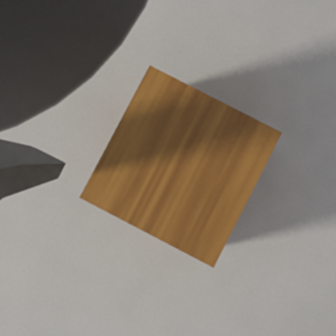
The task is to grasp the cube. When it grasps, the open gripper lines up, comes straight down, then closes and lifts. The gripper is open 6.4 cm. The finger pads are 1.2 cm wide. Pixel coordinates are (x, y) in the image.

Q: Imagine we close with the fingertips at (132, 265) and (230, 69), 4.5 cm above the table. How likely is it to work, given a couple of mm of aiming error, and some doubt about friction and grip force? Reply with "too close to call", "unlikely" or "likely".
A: too close to call
